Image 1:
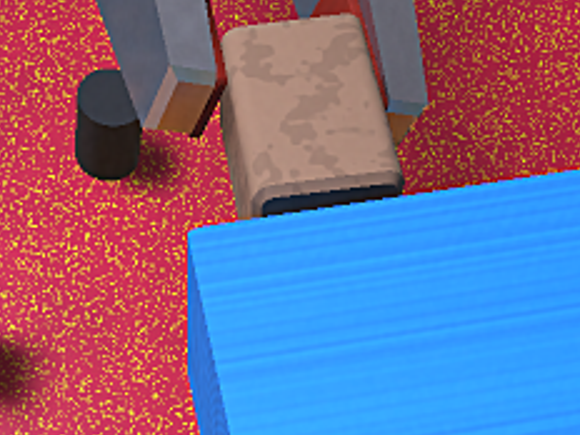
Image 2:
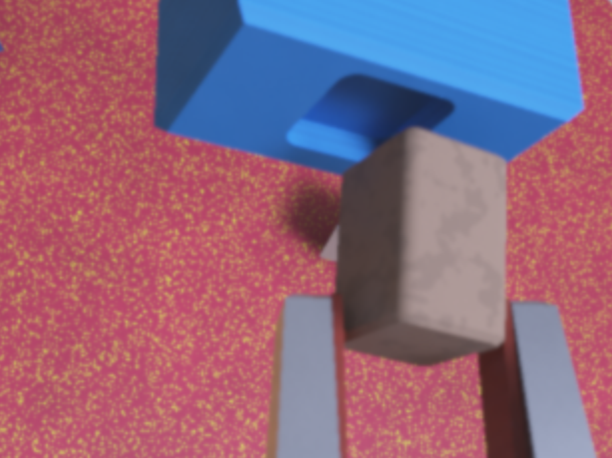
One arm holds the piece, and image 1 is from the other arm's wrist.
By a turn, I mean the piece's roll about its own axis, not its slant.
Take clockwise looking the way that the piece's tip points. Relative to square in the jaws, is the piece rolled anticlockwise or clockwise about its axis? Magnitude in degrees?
clockwise, 22°

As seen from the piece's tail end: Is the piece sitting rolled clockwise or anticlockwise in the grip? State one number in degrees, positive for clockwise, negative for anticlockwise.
22
